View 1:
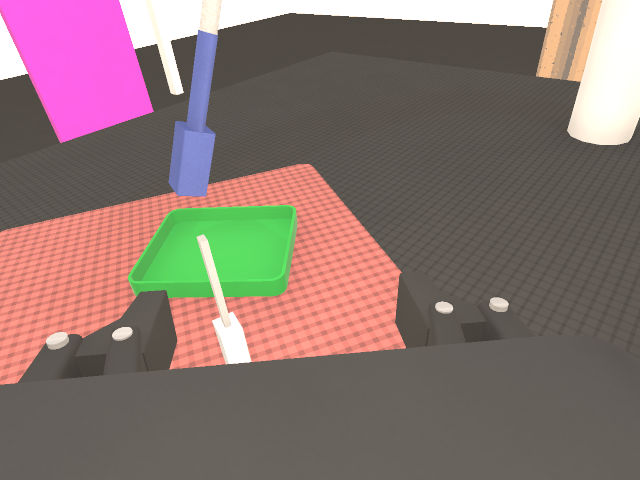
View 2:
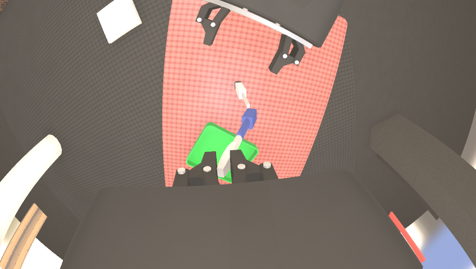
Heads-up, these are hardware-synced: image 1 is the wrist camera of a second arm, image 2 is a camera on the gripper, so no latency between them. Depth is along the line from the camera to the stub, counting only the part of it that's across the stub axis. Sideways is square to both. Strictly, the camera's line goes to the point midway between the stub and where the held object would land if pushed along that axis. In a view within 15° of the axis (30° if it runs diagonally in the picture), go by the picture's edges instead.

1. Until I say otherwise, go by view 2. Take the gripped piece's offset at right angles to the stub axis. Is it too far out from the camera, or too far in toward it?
Too far out from the camera, 1.2 mm.

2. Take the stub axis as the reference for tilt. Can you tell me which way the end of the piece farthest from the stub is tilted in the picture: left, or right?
Left

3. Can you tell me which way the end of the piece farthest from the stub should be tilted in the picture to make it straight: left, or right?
Right

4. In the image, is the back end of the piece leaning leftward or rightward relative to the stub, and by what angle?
Leftward, 20°
